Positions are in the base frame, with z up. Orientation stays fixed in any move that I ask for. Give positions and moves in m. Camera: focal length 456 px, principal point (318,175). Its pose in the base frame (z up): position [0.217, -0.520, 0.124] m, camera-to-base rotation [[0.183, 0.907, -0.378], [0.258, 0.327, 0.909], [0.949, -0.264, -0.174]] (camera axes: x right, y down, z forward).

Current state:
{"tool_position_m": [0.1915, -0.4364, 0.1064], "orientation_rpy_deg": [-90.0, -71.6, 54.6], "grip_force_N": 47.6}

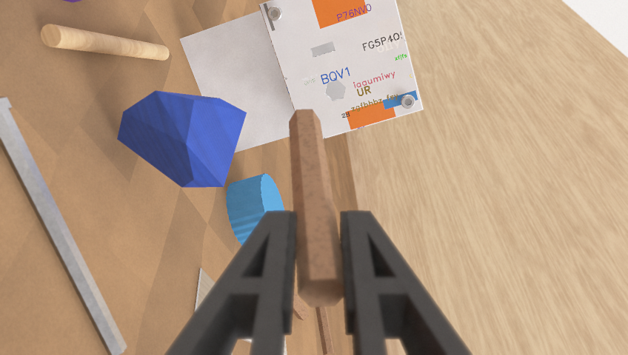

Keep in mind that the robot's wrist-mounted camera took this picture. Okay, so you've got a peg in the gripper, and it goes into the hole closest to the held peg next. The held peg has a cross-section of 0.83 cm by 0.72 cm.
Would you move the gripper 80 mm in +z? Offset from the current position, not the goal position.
[0.0000, 0.0000, 0.0800]
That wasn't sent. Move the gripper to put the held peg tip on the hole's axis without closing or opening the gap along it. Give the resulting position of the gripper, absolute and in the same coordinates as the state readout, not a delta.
[0.1951, -0.4335, 0.1091]
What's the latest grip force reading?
47.6 N
